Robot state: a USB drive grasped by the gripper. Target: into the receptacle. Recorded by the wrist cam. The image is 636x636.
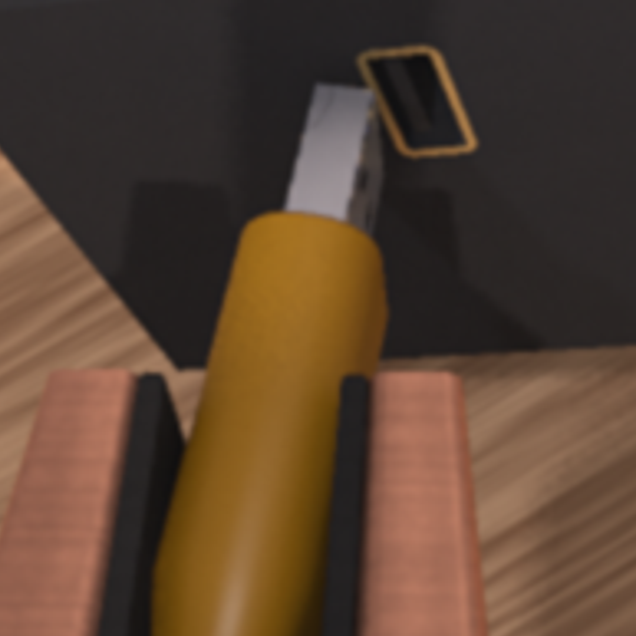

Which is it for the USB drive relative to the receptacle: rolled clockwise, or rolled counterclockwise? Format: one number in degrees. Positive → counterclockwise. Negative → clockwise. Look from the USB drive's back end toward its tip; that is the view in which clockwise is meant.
-13
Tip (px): (350, 129)
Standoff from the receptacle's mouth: 2.0 mm
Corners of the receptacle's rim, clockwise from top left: (363, 57), (430, 51), (469, 146), (408, 151)
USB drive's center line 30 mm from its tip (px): (261, 520)
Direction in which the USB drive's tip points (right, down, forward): [0.14, -0.77, 0.62]
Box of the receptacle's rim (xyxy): [363, 51, 469, 151]
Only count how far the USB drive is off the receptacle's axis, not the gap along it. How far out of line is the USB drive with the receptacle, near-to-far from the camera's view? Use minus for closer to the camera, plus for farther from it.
+1.5 mm
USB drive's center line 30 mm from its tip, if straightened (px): (301, 520)
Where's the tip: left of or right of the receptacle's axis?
Left
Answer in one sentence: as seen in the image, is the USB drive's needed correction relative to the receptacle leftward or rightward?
Its needed correction is rightward.
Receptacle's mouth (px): (418, 103)
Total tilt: 5°
